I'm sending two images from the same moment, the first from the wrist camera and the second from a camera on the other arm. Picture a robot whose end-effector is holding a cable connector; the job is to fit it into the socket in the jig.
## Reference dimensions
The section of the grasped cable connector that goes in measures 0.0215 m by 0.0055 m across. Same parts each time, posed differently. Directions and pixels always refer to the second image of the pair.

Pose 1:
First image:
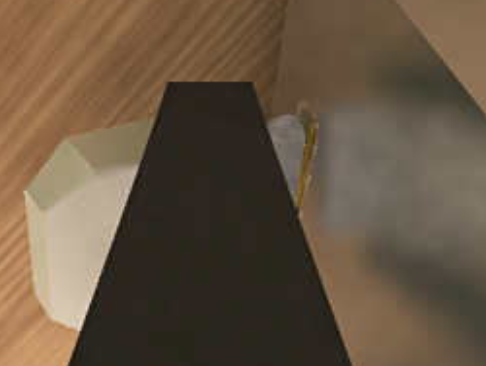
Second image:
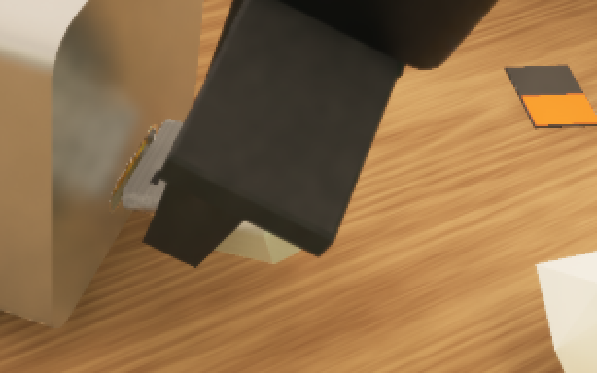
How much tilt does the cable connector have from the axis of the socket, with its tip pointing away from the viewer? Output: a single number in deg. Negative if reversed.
14.4

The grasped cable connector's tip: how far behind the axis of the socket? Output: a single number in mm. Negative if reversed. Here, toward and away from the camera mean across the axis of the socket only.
-1.7

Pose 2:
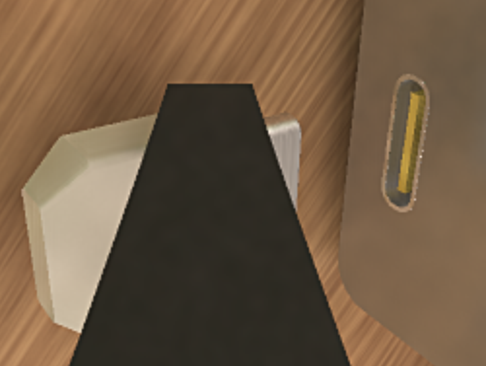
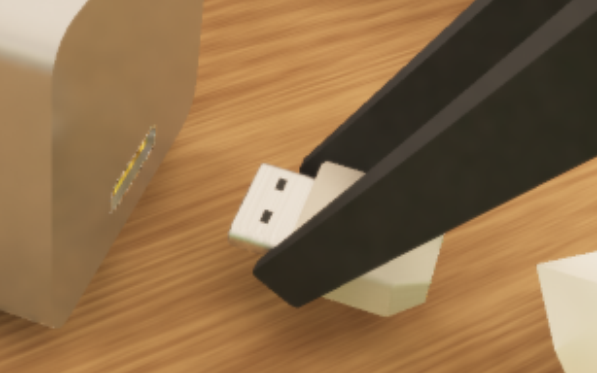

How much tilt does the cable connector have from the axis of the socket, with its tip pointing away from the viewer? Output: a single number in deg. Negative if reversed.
0.0

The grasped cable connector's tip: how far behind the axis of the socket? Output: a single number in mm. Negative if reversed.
0.0

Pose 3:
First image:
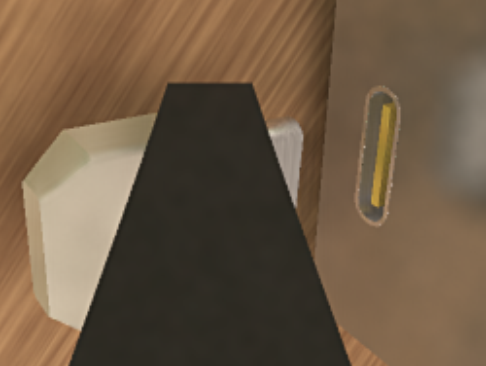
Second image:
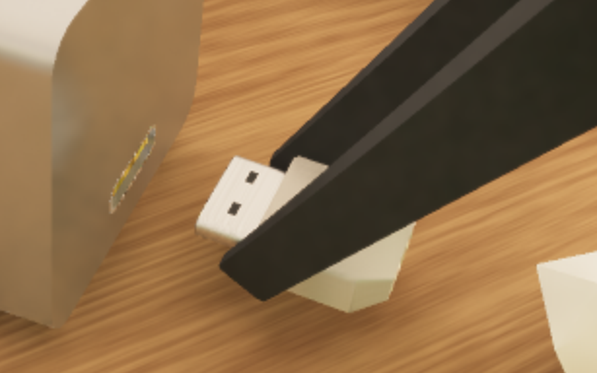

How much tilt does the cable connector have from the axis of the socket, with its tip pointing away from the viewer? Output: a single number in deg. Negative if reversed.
0.8

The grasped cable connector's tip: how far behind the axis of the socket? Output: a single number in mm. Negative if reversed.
0.2

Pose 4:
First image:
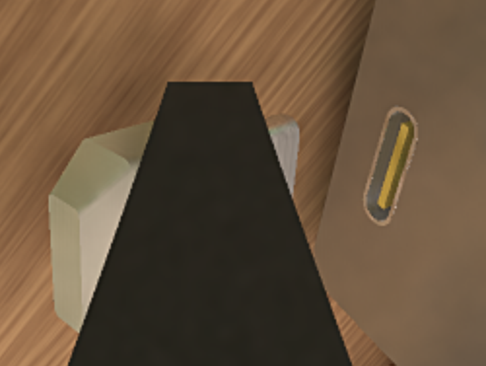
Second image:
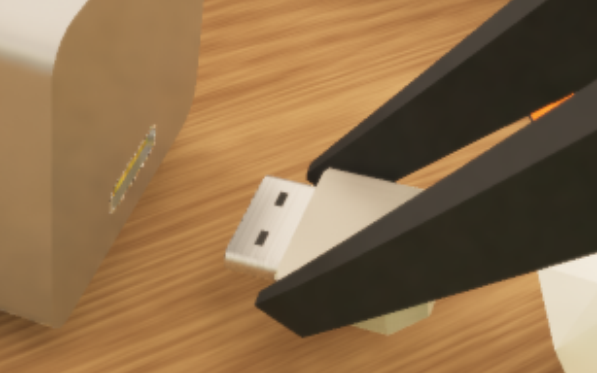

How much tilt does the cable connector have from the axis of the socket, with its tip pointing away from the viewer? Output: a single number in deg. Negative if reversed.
12.0

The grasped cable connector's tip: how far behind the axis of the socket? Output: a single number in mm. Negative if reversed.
-5.9

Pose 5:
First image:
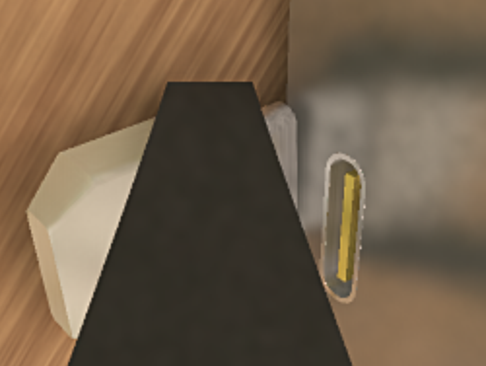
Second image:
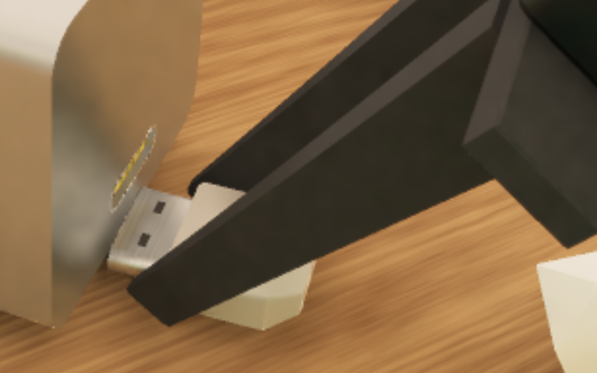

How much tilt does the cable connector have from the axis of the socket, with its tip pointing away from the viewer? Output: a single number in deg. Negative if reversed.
-1.6

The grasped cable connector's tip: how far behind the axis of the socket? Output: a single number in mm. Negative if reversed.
4.7
